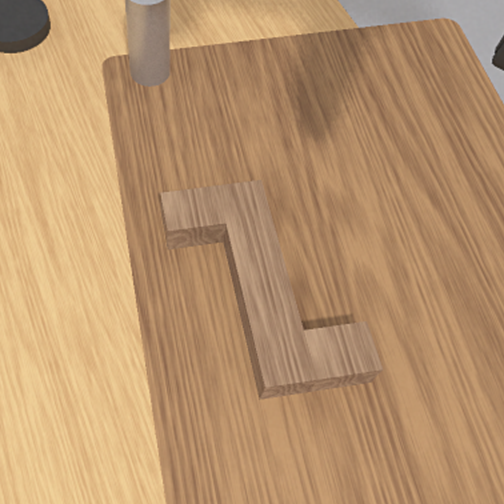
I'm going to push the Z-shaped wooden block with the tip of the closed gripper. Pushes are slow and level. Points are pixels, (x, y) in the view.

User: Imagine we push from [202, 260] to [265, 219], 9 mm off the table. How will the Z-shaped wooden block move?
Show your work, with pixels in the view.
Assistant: In the view, it goes mostly right.
The center of mass is at [260, 283].
The push's line passes above the center of mass.
Pushing right, above the center of mass, turns it clockwise.
Answer: It slides, and turns clockwise by about 25° (seen from above).
